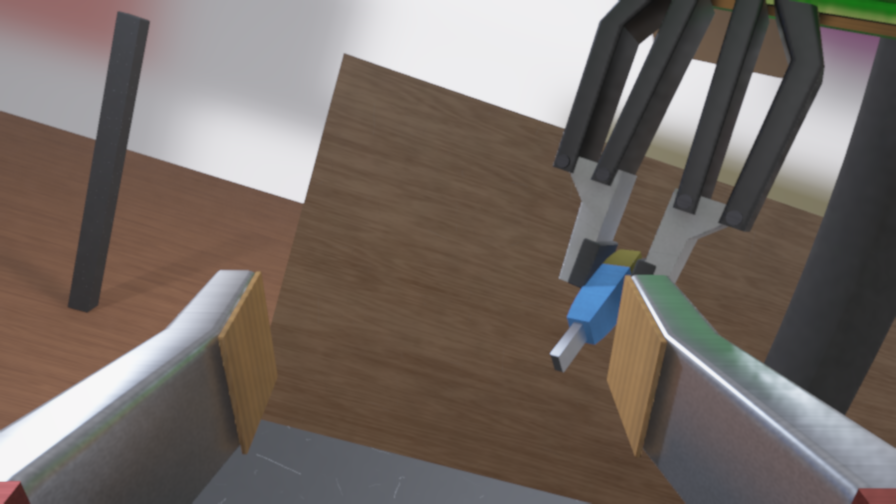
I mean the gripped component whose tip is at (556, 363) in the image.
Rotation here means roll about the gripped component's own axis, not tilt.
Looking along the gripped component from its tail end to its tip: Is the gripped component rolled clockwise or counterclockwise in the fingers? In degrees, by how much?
19° clockwise
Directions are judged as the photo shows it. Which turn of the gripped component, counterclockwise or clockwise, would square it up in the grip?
Clockwise
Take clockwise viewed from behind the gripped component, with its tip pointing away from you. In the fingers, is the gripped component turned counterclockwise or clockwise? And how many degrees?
19° clockwise
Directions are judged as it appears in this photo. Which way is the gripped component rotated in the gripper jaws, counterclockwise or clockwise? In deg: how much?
19° counterclockwise
